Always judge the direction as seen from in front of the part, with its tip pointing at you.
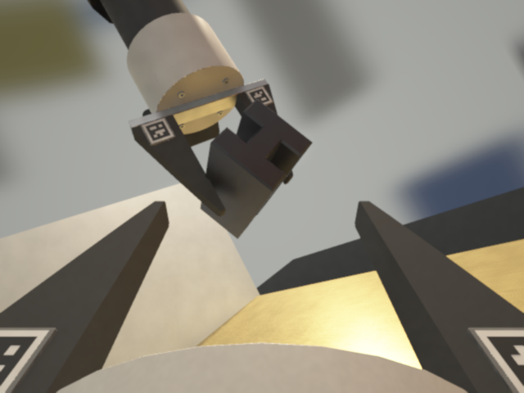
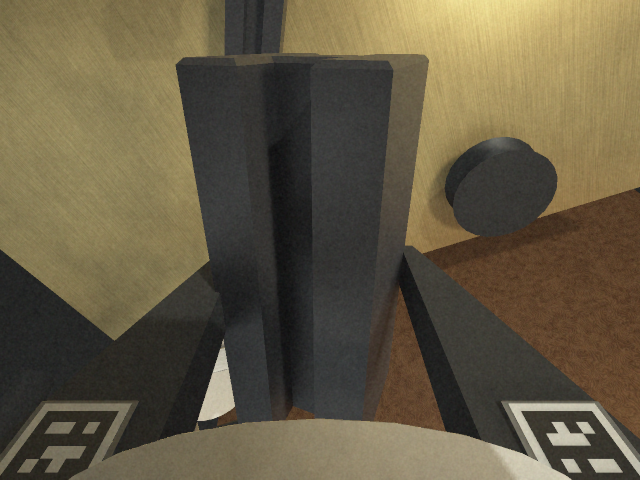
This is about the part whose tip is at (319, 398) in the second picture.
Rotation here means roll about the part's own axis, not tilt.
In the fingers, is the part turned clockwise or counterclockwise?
counterclockwise
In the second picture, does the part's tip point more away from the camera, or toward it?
away
